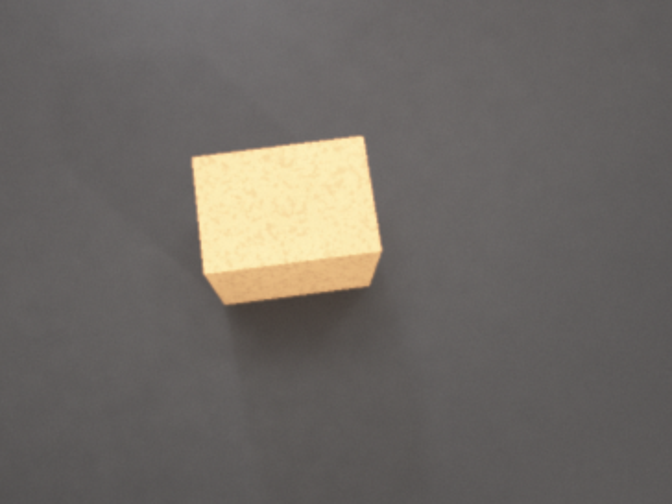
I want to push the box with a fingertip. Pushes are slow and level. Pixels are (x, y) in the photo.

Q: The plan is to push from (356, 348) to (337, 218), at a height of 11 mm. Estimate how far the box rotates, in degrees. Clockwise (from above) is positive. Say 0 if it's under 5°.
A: -43
